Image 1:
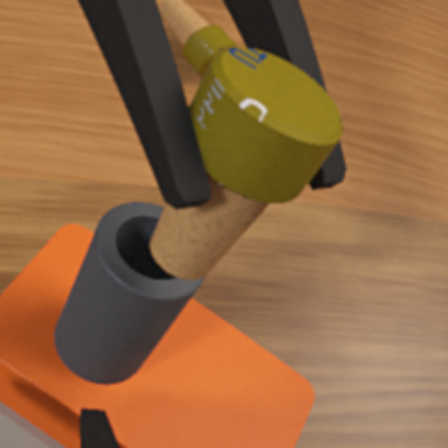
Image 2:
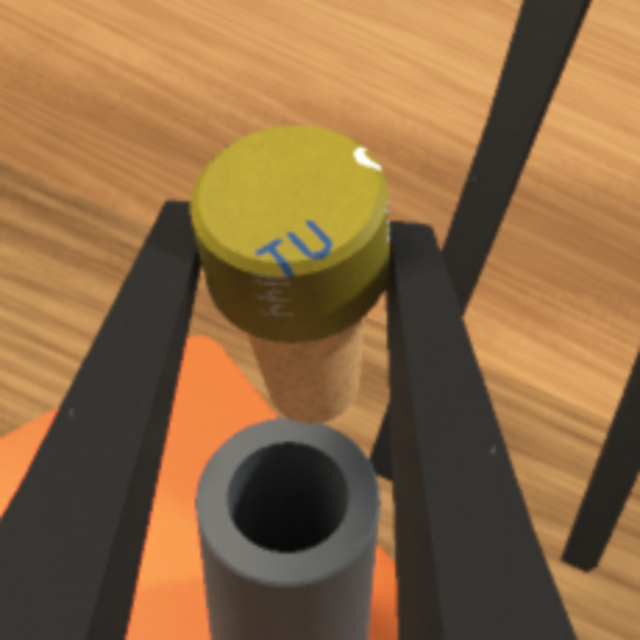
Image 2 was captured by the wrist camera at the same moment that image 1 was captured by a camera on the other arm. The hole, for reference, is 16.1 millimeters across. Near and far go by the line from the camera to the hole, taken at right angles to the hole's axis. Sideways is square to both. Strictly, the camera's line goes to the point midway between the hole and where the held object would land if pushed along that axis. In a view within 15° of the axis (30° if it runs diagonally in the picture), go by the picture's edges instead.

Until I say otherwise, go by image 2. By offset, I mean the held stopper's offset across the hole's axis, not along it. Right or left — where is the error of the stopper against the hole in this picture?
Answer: Right

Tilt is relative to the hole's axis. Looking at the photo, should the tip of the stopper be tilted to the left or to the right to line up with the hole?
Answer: To the left.

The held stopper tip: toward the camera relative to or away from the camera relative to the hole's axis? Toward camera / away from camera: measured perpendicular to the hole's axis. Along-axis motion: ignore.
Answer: away

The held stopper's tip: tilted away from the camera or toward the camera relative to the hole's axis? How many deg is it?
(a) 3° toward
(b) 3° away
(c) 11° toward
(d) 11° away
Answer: b

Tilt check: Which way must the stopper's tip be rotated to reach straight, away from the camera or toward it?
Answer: The tip must be rotated 3° toward the camera.

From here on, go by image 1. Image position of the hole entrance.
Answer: (153, 247)

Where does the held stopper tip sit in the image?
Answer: (181, 253)

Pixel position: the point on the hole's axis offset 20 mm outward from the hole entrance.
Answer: (188, 182)

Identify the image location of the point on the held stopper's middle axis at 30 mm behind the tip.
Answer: (258, 129)

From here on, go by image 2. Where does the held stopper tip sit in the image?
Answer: (313, 383)

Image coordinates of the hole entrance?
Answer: (288, 495)

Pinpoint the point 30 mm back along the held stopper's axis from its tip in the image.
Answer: (294, 238)

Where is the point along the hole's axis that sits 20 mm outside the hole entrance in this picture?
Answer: (287, 407)

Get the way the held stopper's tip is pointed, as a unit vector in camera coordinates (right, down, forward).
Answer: [0.06, 0.70, 0.71]

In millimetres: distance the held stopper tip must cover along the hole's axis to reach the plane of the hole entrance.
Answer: 11.8 mm

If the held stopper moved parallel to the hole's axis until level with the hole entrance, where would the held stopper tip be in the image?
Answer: (312, 433)

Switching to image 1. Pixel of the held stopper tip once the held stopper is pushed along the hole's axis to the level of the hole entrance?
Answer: (159, 288)
